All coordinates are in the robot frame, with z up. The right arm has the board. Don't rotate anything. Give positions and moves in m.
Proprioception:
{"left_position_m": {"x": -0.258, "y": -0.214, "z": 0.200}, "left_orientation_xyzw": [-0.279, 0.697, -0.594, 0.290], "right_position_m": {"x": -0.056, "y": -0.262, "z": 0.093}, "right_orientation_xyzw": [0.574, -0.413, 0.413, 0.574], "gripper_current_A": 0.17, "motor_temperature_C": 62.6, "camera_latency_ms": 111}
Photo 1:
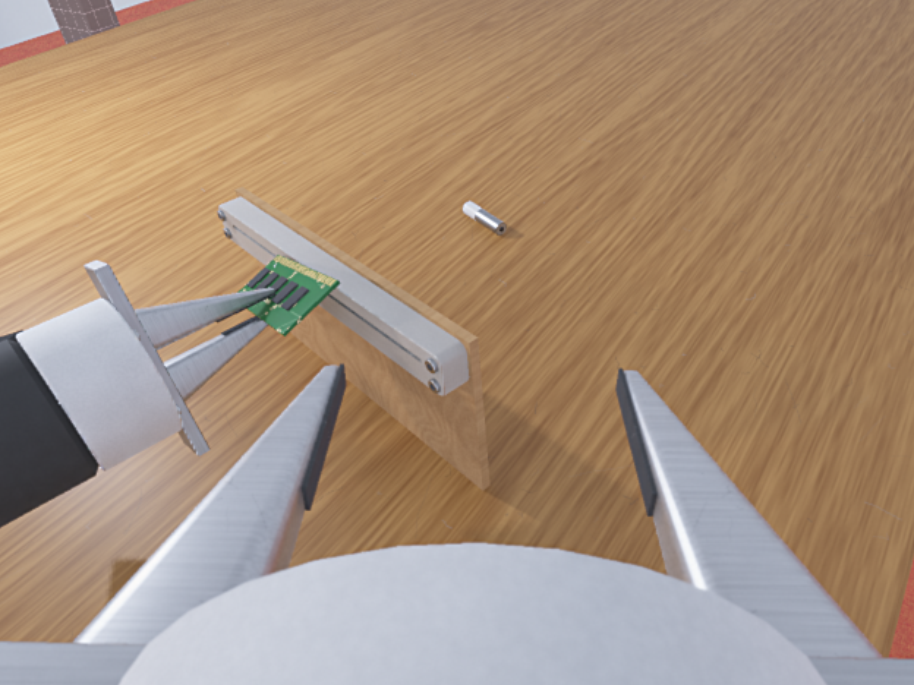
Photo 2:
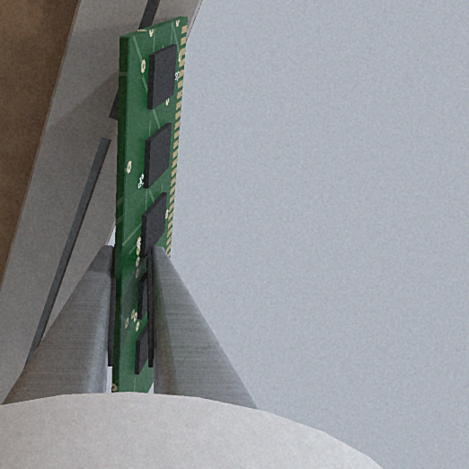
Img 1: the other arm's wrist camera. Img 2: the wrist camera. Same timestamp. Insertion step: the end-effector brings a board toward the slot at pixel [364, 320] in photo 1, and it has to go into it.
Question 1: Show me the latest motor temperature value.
62.6 C
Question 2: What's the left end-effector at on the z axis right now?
0.200 m
